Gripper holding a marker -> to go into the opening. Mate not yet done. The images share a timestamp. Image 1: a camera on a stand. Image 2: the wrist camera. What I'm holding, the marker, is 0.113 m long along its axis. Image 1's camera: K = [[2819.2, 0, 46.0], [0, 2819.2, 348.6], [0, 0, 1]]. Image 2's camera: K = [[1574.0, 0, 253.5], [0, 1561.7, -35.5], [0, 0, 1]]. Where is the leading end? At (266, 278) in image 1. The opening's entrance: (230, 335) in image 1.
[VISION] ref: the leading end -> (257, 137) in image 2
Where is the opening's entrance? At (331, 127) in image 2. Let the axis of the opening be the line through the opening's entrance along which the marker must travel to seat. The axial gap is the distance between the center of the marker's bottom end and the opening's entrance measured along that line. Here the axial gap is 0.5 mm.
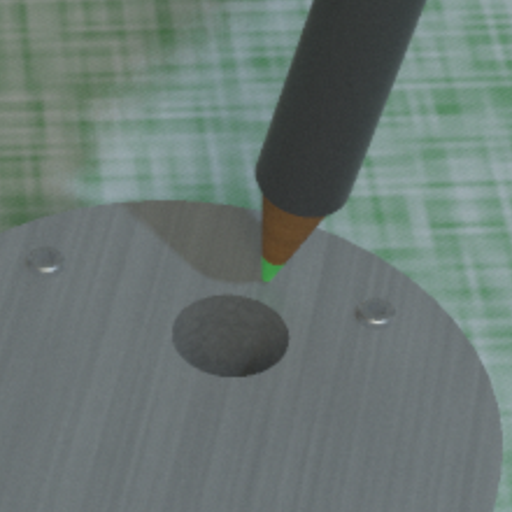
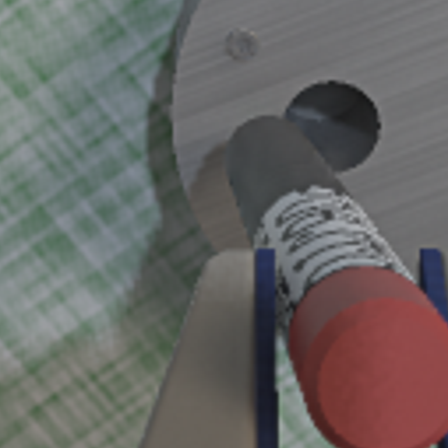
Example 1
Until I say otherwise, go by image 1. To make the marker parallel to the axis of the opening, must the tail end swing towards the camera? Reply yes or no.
no

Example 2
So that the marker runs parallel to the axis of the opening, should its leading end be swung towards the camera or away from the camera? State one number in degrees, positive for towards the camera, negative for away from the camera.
8

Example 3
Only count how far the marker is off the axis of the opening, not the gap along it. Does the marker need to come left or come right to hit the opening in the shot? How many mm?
Left, 3.6 mm

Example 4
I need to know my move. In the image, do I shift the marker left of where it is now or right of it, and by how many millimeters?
Left of it, 3.6 mm

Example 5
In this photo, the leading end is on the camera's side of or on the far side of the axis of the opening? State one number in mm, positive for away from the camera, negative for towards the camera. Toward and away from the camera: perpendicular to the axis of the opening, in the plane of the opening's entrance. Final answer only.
9.7

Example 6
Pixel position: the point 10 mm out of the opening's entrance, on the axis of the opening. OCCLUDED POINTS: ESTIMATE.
(235, 273)

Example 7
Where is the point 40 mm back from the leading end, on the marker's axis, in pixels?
(349, 53)

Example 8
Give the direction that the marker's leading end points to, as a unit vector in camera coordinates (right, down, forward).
[-0.16, 0.58, 0.80]

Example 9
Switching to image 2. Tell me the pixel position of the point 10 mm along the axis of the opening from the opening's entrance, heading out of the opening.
(337, 153)

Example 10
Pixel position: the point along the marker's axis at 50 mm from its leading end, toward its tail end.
(292, 206)

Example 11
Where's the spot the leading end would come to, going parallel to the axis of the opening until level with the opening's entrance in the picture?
(256, 136)

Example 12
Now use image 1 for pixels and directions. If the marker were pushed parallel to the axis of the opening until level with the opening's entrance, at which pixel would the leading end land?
(266, 281)

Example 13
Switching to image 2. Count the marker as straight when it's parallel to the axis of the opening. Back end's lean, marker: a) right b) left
a

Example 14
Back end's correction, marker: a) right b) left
b
